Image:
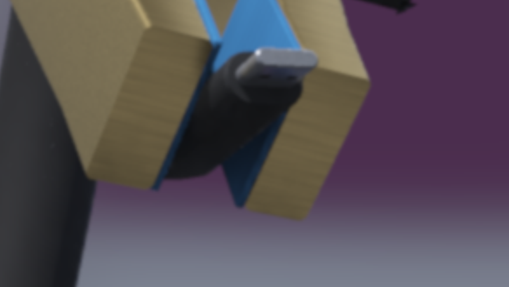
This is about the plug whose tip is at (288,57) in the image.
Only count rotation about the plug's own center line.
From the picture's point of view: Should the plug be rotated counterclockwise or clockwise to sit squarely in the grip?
clockwise
